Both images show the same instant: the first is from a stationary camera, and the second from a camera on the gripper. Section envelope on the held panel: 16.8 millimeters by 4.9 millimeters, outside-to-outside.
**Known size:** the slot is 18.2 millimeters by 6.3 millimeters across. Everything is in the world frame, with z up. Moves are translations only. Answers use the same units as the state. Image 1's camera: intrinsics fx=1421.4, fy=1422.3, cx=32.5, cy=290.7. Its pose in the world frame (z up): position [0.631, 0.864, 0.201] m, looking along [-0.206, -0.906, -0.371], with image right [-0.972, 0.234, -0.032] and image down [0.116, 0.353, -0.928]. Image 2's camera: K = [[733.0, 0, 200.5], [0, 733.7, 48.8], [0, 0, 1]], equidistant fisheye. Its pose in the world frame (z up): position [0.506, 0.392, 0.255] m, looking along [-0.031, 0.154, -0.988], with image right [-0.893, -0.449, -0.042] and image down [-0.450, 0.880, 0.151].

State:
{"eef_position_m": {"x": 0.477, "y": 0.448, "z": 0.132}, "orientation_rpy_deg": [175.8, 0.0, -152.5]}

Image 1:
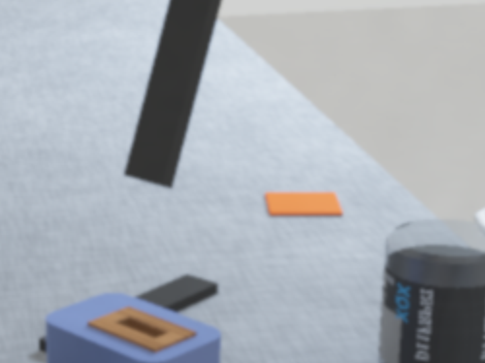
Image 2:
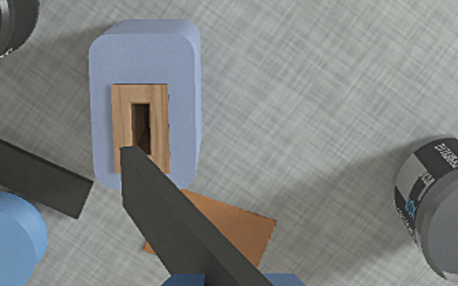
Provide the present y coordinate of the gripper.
0.448
